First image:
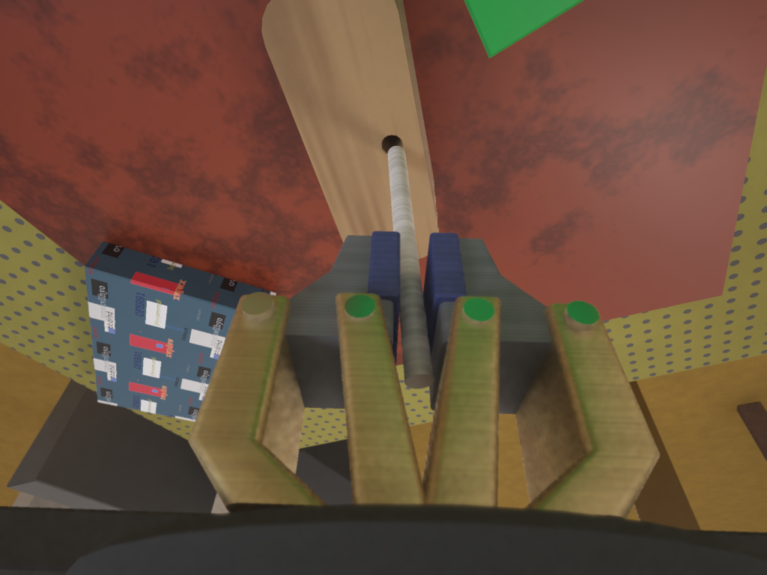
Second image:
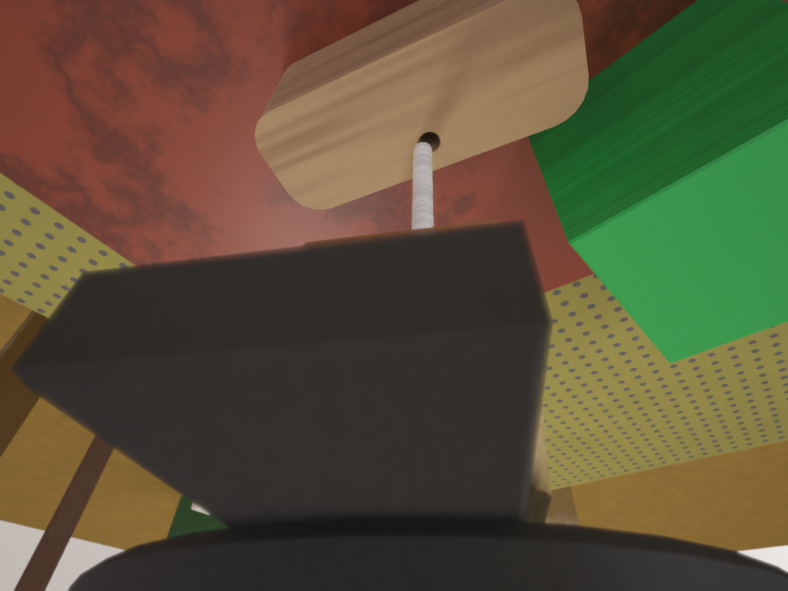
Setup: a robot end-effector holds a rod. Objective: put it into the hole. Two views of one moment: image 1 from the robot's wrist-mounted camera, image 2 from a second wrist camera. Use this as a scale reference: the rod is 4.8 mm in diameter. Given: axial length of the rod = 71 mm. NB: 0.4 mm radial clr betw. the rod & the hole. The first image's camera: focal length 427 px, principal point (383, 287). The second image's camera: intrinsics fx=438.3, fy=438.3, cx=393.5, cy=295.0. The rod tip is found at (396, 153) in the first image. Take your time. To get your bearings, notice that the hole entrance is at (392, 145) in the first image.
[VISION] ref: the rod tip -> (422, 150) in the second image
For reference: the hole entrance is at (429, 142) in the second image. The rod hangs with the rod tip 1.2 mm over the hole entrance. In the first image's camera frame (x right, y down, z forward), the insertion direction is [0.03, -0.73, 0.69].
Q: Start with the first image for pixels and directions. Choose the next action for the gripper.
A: Swing the rod's tail end 4° to the left, pivoting on its leading end. Shift the rod 1.3 mm to the left and 2.0 mm toward the viewer. Then push it straight in.
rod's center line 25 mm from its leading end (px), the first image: (402, 210)
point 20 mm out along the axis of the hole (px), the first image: (390, 185)
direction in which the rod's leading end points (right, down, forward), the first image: [-0.03, -0.74, 0.67]
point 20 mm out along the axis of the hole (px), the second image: (431, 184)
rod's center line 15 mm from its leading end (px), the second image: (422, 184)
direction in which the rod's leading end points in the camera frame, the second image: [0.04, -0.77, 0.64]
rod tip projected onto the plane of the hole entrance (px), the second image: (422, 148)
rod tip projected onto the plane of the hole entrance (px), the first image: (396, 151)

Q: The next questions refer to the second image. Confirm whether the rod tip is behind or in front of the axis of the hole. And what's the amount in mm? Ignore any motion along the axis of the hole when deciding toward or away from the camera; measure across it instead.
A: 1.4 mm behind

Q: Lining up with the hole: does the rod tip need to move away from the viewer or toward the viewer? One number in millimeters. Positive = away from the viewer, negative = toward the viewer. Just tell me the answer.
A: -1.4
